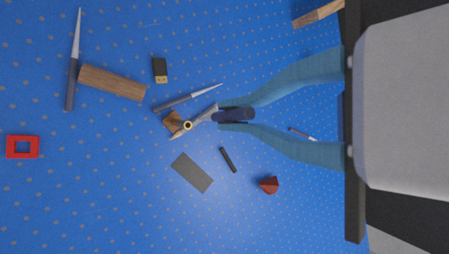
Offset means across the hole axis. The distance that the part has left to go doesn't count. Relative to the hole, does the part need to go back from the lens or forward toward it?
Forward toward the lens, 4.6 mm.
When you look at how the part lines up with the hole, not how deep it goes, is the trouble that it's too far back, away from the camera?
Yes
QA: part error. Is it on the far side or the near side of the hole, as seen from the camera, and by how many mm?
Far side, 4.6 mm
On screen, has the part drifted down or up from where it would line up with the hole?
Up
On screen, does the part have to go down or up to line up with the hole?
Down
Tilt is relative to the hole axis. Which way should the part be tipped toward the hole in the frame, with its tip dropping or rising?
rising
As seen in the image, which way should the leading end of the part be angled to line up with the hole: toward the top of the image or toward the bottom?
top
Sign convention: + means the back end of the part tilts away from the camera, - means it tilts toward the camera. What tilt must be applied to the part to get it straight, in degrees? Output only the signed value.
+6
